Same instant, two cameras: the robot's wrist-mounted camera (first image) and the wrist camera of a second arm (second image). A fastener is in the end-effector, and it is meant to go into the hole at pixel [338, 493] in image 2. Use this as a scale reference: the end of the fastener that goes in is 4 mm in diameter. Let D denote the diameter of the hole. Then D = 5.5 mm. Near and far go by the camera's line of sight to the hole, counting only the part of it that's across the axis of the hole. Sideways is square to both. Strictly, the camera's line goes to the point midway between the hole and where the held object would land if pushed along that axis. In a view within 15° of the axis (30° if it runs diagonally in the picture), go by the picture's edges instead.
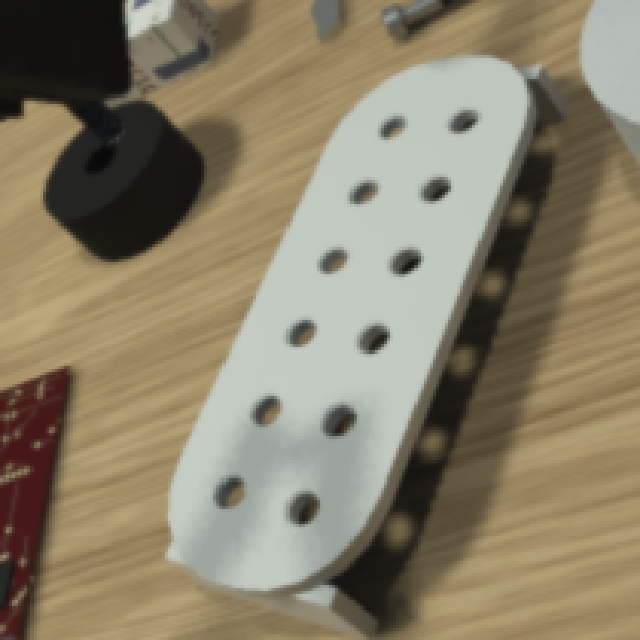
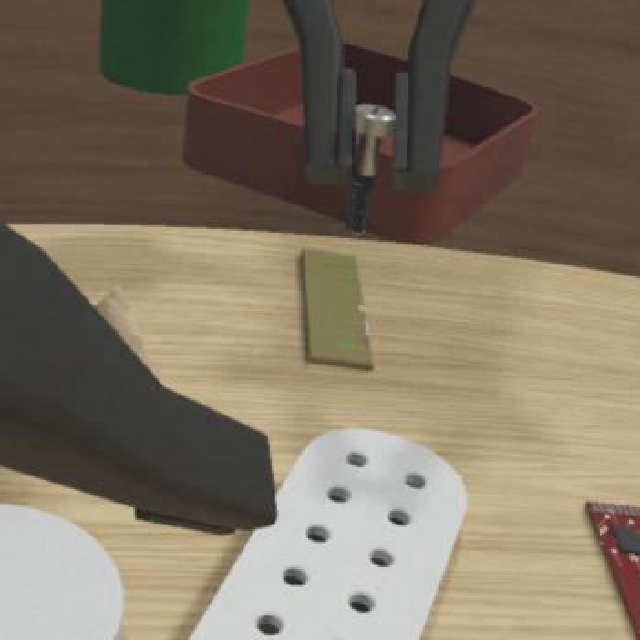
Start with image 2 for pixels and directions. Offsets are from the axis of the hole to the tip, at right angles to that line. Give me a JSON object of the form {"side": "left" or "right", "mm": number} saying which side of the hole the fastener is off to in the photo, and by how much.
{"side": "left", "mm": 9}

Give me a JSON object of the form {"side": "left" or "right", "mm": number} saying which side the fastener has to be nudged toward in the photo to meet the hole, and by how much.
{"side": "right", "mm": 9}
